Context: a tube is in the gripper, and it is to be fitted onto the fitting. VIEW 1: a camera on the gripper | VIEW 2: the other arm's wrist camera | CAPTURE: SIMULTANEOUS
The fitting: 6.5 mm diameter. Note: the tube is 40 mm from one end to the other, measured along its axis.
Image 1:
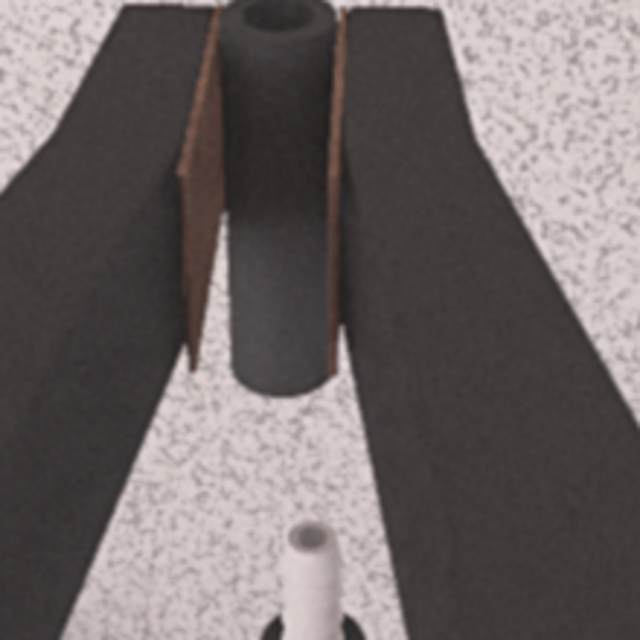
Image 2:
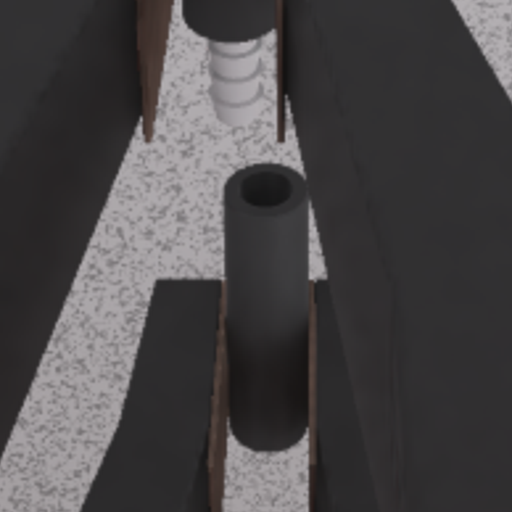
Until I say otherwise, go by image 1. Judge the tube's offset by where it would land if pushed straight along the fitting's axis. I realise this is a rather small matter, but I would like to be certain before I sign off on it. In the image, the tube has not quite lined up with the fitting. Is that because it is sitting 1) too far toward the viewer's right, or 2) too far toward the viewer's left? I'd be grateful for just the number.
2

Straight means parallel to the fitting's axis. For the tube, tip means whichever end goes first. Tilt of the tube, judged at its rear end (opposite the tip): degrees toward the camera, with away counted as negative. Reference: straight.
3°

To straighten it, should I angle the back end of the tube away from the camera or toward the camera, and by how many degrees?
Away from the camera, 3 degrees

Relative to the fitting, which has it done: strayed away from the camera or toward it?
away

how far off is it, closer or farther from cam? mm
farther, 6.0 mm

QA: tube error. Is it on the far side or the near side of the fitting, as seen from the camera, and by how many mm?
Far side, 6.0 mm
